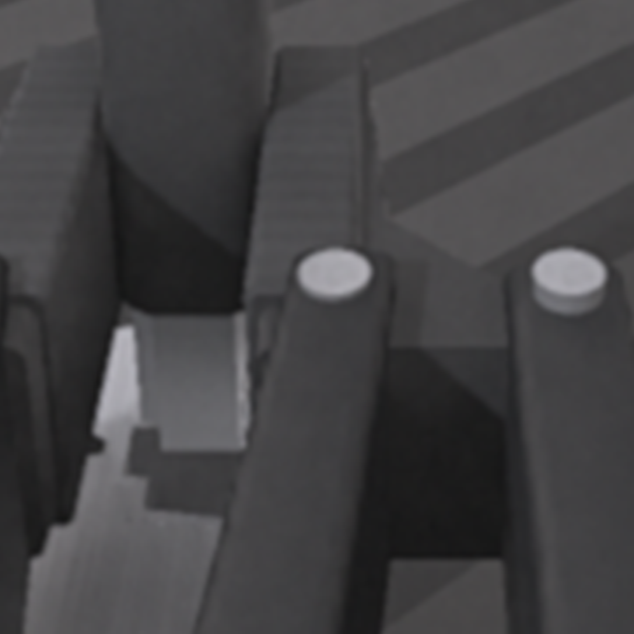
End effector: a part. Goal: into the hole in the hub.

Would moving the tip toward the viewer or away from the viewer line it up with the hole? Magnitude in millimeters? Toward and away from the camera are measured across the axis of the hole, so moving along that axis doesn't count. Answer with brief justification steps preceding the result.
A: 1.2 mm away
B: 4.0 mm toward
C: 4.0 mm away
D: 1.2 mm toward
Tip at [208, 404], hole at [195, 458]
Gap along the axis ≈ 2.2 mm
Pushed straight in, it lands at [206, 423]
Its miss has a component of 35.4 px away from the viewer
Scale that way ≈ 8.86 px/mm
Offset = 35.4 / 8.86 = 4.0 mm
Final answer: B

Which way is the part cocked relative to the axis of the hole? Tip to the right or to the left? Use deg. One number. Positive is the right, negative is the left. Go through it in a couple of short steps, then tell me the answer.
Tip at [208, 404]
30 mm back along its center line: [191, 104]
If it were straight, that would be at [235, 119]
The difference has a component of 45.9 px to the left
At about 12.84 px/mm, that's 45.9 / 12.84 = 3.6 mm
Its top leans asin(3.6 / 30) = 7° that way, so its tip points to the right
Final answer: 7

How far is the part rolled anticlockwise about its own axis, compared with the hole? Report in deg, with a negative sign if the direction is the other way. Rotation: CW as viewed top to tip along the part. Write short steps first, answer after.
Across its tip, its midline runs from [157, 404] to [260, 404]
Matched to the hole, that would run from [157, 403] to [259, 405]
So it's rolled about 1° anticlockwise
Final answer: 1

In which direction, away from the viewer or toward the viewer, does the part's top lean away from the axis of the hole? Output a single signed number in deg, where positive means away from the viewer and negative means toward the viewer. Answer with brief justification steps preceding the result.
If it were straight, the part would be seen about 45° from end-on
It's seen about 49° from end-on
Its top leans 49 - 45 = 4° away from the viewer, so its tip points toward the viewer
Final answer: 4
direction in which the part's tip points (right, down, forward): [0.00, 0.91, 0.41]
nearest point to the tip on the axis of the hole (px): [197, 439]
